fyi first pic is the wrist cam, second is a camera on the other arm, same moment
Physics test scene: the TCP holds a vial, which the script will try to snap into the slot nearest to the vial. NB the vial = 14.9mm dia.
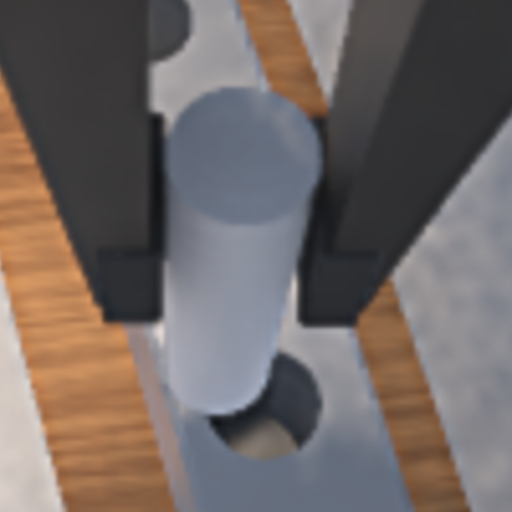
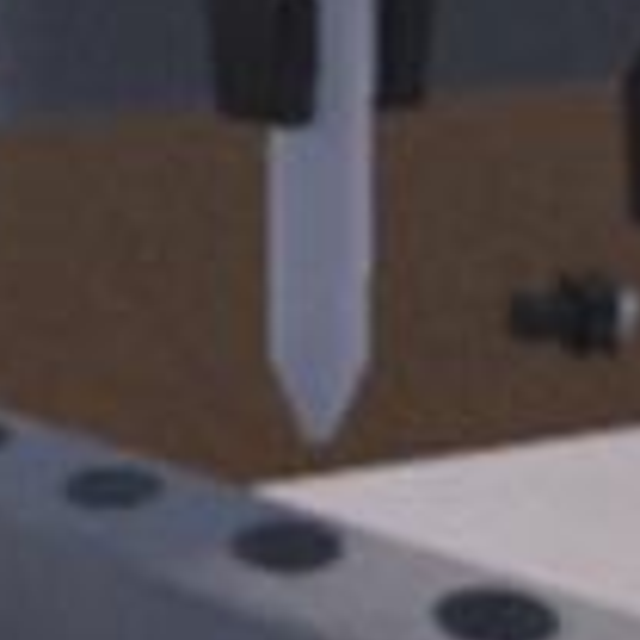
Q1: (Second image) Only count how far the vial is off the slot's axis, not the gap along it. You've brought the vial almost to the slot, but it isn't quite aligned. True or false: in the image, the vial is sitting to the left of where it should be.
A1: False

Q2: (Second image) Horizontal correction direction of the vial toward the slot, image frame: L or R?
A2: L

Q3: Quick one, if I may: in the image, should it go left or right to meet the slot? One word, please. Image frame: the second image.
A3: left

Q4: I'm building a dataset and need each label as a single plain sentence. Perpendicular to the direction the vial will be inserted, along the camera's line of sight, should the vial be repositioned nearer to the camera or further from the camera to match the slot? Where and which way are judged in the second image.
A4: It should be repositioned nearer to the camera.

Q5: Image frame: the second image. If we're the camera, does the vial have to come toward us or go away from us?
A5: toward us
